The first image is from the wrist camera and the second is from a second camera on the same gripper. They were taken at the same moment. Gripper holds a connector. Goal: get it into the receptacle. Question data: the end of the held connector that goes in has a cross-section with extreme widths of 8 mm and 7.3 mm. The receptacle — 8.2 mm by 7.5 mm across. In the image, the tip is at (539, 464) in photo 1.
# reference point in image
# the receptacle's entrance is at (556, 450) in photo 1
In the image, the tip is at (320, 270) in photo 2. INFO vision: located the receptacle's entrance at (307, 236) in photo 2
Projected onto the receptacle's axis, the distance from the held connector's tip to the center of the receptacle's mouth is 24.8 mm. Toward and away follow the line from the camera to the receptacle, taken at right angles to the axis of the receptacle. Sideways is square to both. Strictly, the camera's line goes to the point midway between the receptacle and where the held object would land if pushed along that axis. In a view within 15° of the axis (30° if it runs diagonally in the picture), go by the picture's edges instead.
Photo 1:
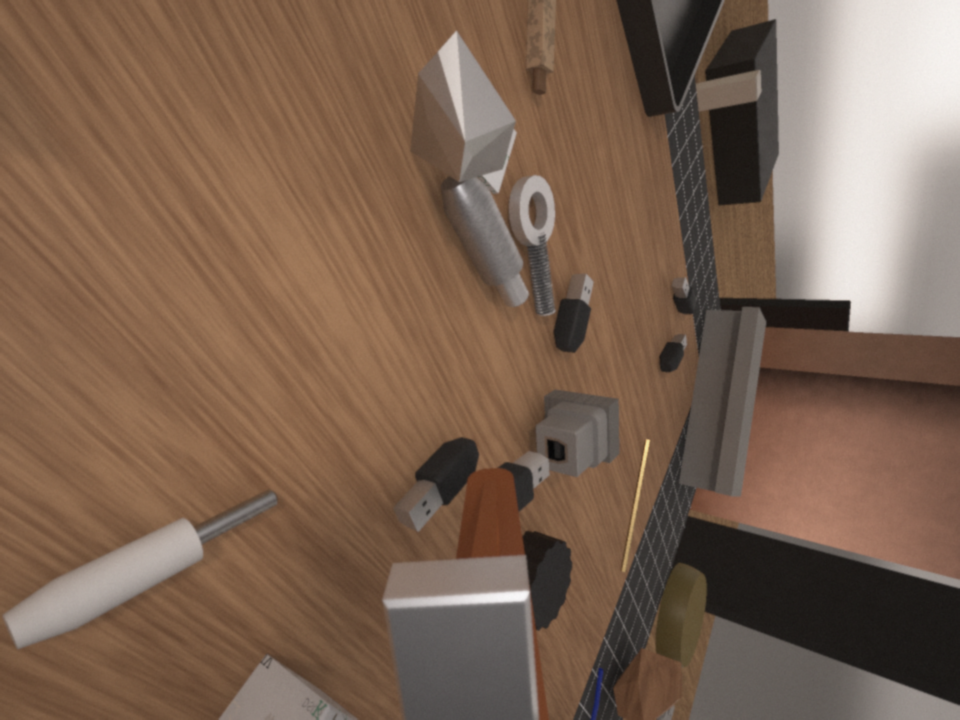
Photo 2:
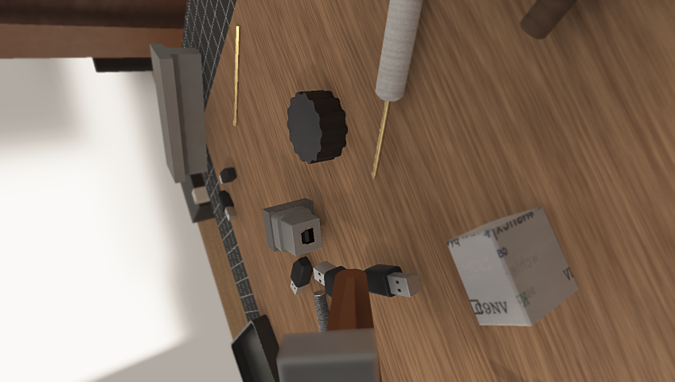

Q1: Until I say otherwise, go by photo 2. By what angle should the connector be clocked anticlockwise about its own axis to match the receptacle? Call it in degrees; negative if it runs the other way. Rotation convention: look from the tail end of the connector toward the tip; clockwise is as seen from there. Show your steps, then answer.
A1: Across its tip, its midline runs from (313, 273) to (326, 267)
Matched to the receptacle, that would run from (313, 273) to (326, 267)
So it's rolled about 0°
=> 0
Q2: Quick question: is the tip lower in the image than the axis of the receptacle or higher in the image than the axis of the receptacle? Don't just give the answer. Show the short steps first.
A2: Tip at (320, 270), receptacle at (307, 236)
Gap along the axis ≈ 24.8 mm
Pushed straight in, it lands at (296, 254)
Its miss has a component of 21.2 px toward the bottom of the picture
Scale that way ≈ 1.9 px/mm
Offset = 21.2 / 1.9 = 11.2 mm
=> lower
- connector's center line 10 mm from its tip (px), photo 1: (522, 477)
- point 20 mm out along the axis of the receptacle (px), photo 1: (527, 473)
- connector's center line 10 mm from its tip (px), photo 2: (331, 278)
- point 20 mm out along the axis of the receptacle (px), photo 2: (327, 247)
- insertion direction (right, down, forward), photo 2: [-0.57, -0.17, 0.80]
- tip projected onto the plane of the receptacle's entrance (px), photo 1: (575, 435)
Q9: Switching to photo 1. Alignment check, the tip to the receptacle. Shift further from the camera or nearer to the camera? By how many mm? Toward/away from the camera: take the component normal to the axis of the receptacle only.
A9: further, 11.1 mm
